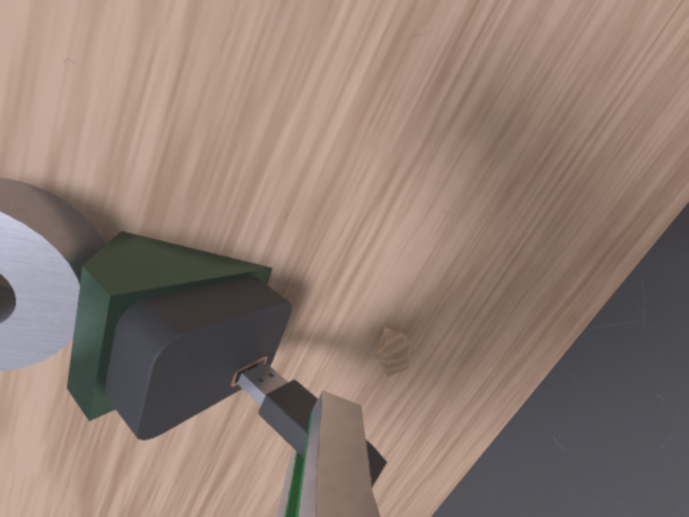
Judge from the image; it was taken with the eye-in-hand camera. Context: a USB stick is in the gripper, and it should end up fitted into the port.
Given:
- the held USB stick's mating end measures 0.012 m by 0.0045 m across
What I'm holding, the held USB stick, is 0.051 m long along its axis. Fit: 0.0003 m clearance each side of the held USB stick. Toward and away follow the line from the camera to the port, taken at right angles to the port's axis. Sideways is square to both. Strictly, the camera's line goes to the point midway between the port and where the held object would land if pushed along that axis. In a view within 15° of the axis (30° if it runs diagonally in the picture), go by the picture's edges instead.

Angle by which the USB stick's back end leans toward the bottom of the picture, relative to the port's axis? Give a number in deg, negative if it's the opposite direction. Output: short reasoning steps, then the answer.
Tip at (252, 372)
50 mm back along its center line: (372, 481)
If it were straight, that would be at (371, 483)
The difference has a component of 1.8 px toward the top of the picture
At about 4.01 px/mm, that's 1.8 / 4.01 = 0.4 mm
Its back end leans asin(0.4 / 50) = 0° that way
Final answer: 0
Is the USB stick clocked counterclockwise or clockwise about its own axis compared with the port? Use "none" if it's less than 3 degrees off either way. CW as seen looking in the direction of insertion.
Clockwise
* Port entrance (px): (250, 370)
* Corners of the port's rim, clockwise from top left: (237, 372), (265, 358), (261, 369), (233, 384)
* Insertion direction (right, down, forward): [-0.78, -0.47, 0.41]
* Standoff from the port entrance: 1.1 mm
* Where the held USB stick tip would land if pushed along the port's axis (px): (250, 370)
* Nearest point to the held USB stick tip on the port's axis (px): (252, 372)
